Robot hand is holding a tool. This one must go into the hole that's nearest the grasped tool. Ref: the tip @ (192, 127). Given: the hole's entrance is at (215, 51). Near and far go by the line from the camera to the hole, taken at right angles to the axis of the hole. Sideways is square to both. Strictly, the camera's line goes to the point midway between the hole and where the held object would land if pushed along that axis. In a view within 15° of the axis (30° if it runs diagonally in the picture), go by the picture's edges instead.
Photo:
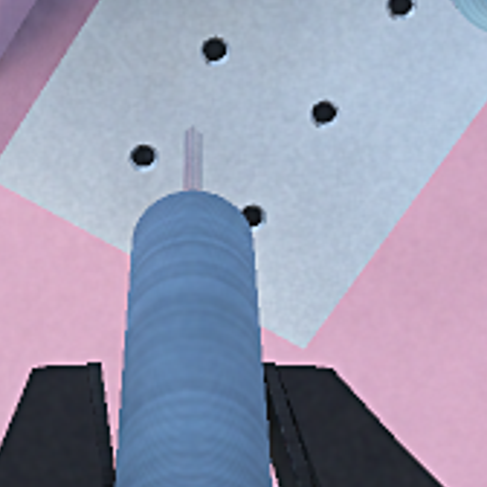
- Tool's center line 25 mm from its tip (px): (192, 222)
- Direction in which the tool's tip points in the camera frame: [0.11, -0.38, 0.92]
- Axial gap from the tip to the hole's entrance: 21.9 mm
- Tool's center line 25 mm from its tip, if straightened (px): (221, 223)
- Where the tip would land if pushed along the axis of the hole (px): (171, 60)
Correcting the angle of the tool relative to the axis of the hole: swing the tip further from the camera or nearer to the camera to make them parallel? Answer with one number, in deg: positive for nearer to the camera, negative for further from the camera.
+2
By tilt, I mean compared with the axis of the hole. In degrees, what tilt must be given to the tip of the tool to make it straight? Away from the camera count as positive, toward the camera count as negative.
-2°
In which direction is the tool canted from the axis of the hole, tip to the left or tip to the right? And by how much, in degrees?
6° right
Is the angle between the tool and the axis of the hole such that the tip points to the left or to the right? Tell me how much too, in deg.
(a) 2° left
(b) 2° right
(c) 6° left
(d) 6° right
d
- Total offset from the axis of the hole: 5.2 mm
